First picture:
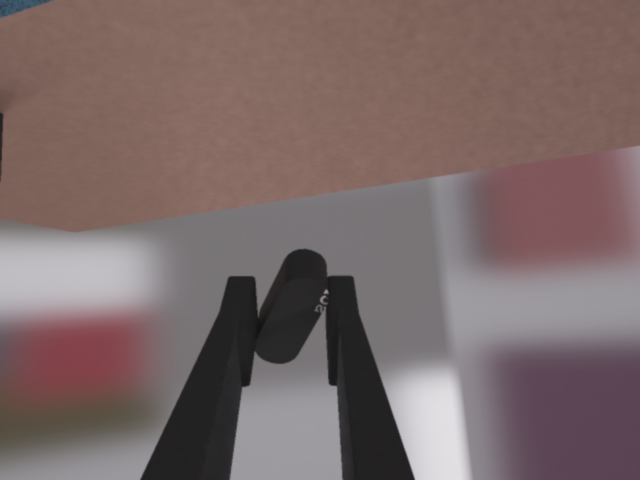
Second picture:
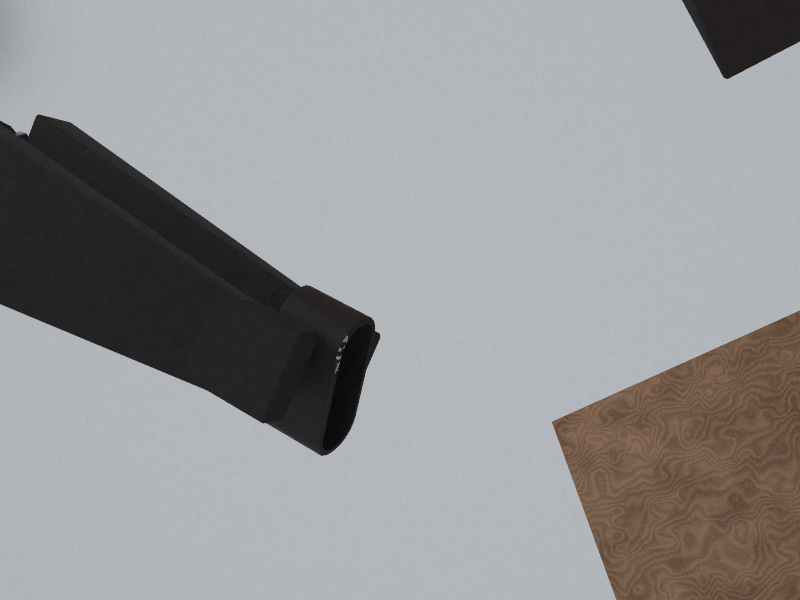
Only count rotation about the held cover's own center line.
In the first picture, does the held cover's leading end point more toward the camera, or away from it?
Away
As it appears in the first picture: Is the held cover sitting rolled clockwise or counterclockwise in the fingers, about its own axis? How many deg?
Clockwise, 24 degrees
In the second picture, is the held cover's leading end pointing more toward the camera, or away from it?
Toward
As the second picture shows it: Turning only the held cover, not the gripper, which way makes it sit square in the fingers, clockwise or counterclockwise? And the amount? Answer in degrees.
Clockwise, 24 degrees
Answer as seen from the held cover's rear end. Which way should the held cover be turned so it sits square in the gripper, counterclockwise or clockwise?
Counterclockwise
